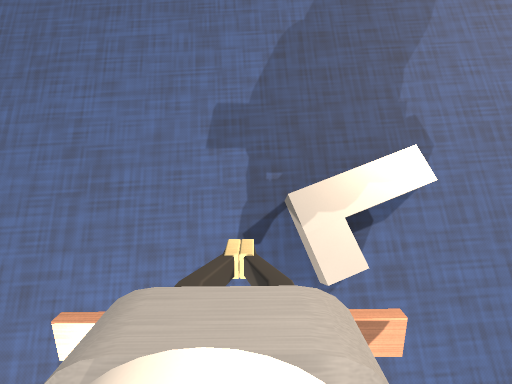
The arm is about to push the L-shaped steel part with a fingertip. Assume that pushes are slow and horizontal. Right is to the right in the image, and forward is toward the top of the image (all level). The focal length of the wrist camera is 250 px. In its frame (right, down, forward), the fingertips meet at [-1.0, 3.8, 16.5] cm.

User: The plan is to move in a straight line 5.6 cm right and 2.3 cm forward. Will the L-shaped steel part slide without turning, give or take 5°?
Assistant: Yes

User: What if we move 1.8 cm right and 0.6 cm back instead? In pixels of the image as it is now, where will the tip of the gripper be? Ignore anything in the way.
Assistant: [268, 258]

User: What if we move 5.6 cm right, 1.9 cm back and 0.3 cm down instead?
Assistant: [327, 280]

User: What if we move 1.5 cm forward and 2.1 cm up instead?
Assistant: [239, 223]

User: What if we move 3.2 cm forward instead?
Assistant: [241, 202]

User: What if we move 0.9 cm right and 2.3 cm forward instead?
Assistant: [255, 216]

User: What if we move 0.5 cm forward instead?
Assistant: [241, 243]
